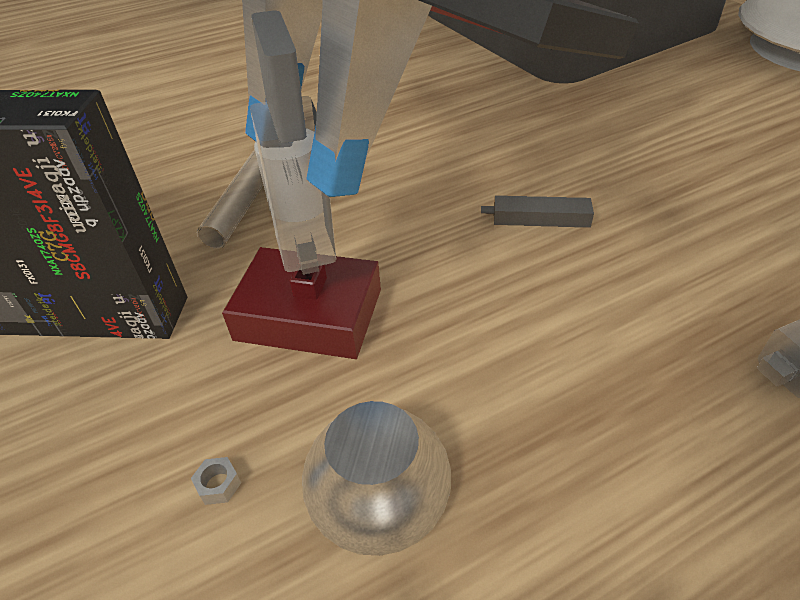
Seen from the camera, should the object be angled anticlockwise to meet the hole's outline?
No
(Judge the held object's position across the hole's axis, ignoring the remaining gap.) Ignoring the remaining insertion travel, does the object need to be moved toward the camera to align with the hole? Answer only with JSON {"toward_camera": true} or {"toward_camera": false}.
{"toward_camera": false}
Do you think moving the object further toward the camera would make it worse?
Yes
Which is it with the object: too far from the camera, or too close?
Too close to the camera, 2 mm.
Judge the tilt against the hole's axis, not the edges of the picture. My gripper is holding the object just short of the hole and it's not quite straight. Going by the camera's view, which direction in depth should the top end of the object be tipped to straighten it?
Away from the camera
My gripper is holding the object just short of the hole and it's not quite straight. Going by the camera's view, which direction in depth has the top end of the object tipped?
Toward the camera
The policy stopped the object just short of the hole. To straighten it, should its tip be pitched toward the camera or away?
Its tip should be pitched toward the camera.
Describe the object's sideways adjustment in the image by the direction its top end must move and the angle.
Left, 2.0°
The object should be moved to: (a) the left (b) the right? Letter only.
a
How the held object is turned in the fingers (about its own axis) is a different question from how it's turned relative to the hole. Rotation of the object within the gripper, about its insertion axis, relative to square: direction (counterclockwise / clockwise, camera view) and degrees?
clockwise, 22.4°
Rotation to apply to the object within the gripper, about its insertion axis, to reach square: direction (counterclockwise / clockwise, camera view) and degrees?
counterclockwise, 22.4°
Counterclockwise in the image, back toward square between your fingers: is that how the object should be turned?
Yes
